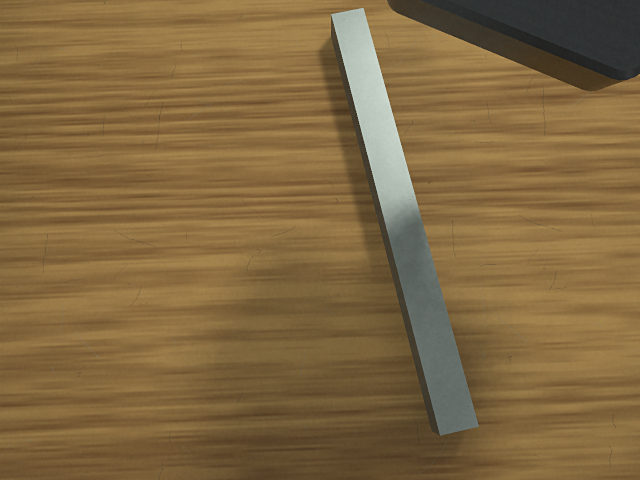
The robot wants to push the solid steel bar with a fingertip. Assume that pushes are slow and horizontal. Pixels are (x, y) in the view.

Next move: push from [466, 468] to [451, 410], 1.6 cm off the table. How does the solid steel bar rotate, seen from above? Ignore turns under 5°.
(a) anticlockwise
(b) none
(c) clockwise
b
